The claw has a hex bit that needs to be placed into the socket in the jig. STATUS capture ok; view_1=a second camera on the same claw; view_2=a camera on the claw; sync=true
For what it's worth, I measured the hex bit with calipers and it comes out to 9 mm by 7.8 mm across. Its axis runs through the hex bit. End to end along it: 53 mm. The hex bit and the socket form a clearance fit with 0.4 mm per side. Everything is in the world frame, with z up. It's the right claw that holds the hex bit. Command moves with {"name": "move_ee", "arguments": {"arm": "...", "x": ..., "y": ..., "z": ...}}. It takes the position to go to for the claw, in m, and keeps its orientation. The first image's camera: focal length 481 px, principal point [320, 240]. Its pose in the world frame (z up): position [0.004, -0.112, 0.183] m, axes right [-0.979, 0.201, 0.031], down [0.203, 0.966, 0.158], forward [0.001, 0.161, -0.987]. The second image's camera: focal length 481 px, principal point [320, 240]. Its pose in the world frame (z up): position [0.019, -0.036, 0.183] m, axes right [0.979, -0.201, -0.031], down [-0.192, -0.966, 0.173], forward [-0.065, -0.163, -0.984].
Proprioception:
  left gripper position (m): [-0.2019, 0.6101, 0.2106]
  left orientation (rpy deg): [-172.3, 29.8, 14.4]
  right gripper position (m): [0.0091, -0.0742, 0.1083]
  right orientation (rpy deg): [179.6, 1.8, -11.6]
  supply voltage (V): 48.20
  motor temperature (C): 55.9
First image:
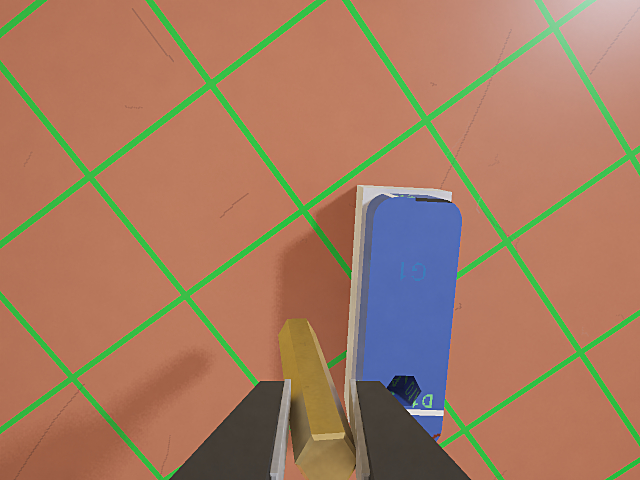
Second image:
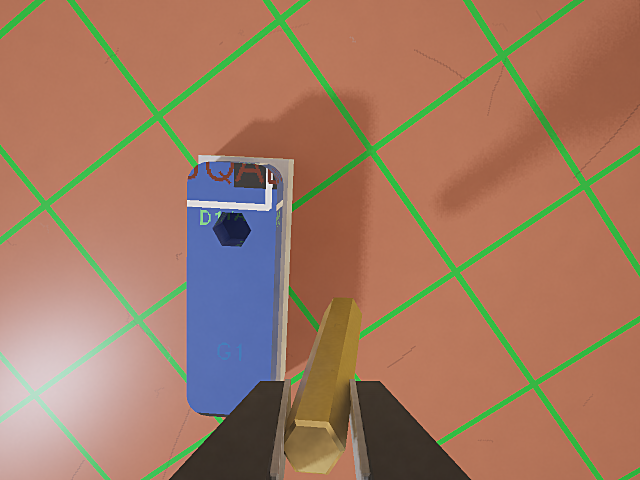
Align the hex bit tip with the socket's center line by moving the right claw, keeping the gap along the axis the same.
{"name": "move_ee", "arguments": {"arm": "right", "x": -0.0144, "y": -0.0502, "z": 0.1083}}
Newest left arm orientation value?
[-172.3, 29.8, 14.4]
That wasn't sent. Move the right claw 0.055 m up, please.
{"name": "move_ee", "arguments": {"arm": "right", "x": 0.0091, "y": -0.0742, "z": 0.1633}}
